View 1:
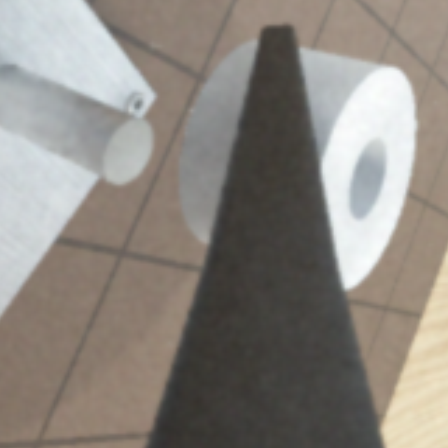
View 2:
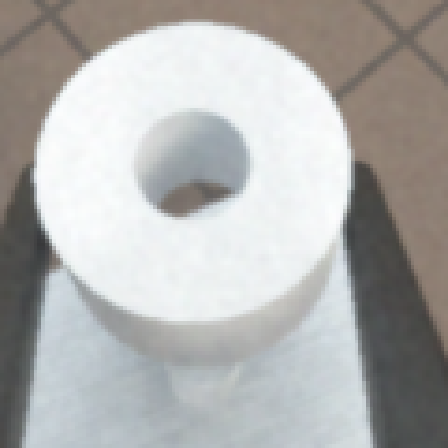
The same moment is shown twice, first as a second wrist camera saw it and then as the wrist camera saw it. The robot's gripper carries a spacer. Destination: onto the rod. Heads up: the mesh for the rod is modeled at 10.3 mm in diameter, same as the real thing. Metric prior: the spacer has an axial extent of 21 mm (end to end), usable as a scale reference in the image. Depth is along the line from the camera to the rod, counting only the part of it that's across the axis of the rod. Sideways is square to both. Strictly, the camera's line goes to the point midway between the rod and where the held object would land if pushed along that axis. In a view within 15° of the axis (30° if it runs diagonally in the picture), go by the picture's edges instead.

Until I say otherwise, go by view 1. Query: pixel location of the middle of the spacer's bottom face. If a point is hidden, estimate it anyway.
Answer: (242, 141)
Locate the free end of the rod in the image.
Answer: (129, 151)
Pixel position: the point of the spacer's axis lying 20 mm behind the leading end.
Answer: (362, 176)
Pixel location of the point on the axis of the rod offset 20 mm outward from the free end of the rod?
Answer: (233, 199)
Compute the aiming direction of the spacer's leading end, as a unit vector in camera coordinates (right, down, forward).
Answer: [-0.85, -0.16, 0.50]
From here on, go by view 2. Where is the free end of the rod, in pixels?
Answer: (202, 339)
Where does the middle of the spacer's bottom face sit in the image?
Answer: (201, 229)
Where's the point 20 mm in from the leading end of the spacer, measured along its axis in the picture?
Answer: (192, 167)
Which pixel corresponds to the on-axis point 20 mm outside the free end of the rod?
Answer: (203, 311)
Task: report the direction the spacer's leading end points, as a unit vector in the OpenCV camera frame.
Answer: [0.04, 0.48, 0.88]
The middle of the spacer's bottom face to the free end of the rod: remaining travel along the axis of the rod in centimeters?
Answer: 1.36 cm
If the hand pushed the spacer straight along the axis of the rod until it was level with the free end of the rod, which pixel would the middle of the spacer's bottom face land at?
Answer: (200, 254)
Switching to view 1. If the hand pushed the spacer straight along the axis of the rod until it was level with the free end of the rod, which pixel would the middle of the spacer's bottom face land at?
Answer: (174, 113)
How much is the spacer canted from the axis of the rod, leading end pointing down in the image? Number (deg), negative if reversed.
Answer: 5
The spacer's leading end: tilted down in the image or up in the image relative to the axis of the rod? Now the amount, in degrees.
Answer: down, 5°
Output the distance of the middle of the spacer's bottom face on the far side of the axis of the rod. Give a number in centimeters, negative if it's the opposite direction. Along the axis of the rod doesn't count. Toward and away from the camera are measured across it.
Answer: 0.65
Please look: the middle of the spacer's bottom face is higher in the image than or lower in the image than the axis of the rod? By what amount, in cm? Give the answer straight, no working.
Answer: higher, 0.80 cm
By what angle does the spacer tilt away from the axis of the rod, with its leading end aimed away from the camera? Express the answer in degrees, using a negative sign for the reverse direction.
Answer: -1
